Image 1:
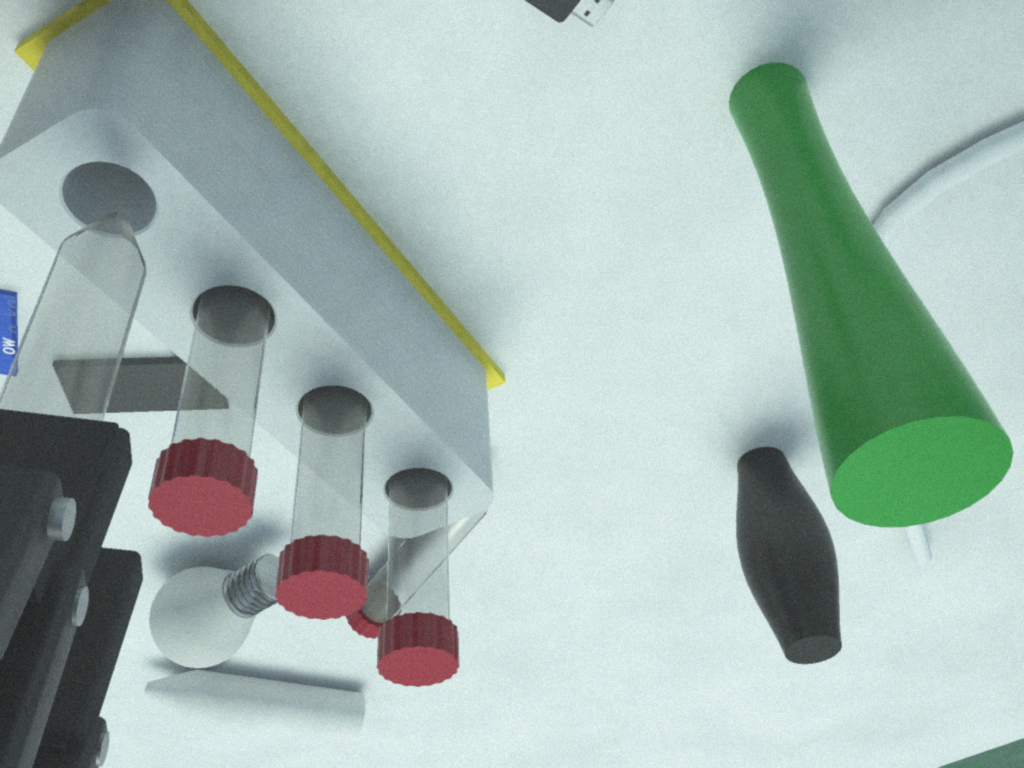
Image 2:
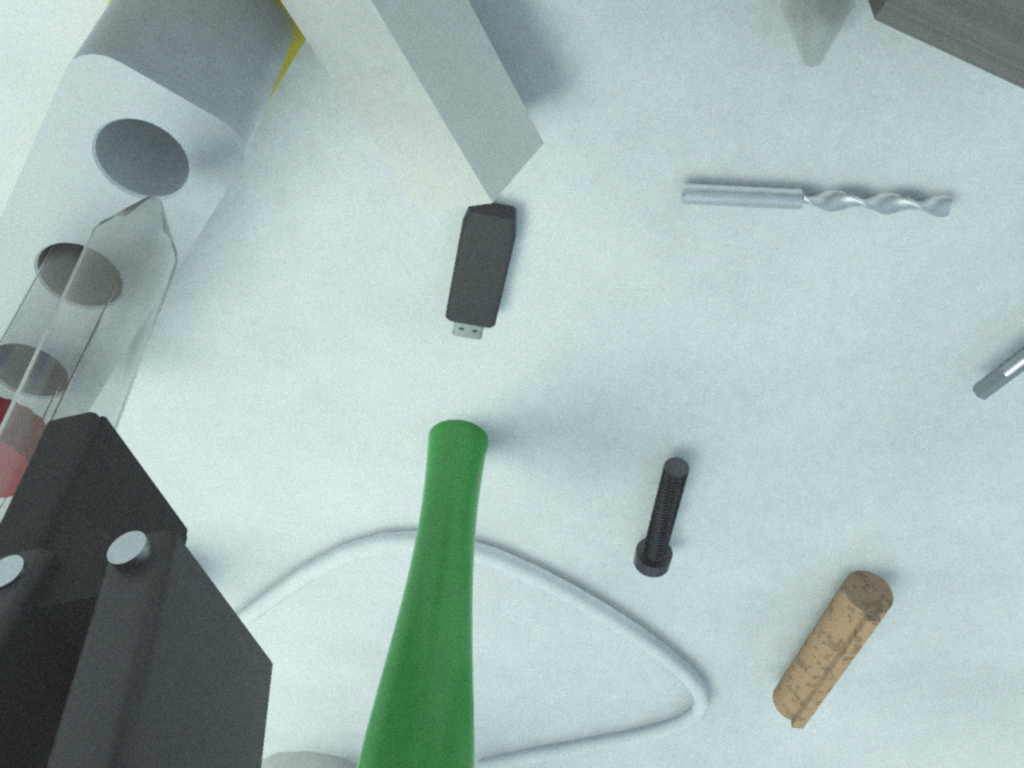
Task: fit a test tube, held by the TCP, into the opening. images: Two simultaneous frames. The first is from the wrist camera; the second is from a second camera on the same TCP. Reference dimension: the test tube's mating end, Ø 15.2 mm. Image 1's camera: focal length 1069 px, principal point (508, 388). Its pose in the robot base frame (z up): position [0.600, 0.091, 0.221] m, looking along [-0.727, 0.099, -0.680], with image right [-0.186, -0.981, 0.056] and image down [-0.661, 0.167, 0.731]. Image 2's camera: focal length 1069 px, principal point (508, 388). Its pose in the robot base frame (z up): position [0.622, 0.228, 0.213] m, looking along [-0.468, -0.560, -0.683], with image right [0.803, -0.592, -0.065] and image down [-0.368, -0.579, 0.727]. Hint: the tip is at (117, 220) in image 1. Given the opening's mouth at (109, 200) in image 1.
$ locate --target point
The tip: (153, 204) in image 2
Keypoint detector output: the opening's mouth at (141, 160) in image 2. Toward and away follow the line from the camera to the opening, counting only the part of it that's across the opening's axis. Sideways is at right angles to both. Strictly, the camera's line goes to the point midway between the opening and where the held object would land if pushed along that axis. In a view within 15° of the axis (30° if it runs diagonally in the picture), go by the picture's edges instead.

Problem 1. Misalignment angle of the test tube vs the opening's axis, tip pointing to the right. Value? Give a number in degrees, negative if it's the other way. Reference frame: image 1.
1
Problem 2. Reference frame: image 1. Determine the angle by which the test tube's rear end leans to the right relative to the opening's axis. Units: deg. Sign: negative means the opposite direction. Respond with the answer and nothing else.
-1
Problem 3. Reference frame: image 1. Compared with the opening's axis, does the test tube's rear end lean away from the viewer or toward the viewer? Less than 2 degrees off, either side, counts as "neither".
toward
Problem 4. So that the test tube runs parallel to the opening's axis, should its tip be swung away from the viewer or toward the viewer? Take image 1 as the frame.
toward
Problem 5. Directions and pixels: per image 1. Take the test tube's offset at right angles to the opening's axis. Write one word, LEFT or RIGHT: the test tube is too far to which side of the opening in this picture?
RIGHT
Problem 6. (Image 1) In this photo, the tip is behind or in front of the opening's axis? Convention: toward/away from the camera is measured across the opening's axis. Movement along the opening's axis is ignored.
in front
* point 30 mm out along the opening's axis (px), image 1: (75, 305)
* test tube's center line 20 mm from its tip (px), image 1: (94, 287)
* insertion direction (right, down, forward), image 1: [-0.06, -0.73, 0.68]
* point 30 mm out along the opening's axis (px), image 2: (88, 263)
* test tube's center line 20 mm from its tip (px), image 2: (124, 274)
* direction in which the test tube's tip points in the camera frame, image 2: [0.01, -0.72, 0.70]
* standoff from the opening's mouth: 9.9 mm
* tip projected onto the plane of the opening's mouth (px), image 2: (168, 172)
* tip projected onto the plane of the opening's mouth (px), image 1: (127, 187)
